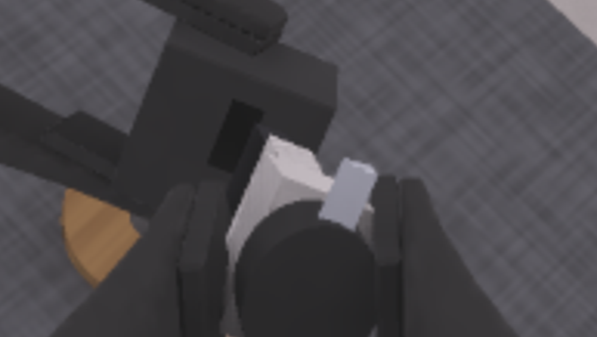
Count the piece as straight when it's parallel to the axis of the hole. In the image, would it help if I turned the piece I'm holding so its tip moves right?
Yes
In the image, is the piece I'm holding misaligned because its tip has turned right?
No
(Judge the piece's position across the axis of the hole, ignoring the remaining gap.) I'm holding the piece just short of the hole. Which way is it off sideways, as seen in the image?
Right.
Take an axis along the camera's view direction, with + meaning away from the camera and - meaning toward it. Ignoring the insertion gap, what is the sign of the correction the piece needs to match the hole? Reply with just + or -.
+
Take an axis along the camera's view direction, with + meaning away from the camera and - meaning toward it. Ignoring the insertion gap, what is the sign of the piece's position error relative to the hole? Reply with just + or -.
-
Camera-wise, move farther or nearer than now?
Farther
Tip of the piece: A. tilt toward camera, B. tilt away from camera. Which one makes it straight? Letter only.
A
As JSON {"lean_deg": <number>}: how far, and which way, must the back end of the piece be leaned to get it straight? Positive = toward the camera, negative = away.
{"lean_deg": -6.7}
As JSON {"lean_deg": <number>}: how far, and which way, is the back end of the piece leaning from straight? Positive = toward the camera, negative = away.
{"lean_deg": 6.7}
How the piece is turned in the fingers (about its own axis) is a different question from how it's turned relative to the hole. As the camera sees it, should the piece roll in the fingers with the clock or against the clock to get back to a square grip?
against the clock
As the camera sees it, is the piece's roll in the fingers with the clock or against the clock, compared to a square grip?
with the clock
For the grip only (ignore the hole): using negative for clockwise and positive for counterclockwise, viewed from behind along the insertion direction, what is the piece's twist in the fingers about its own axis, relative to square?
-25.4°
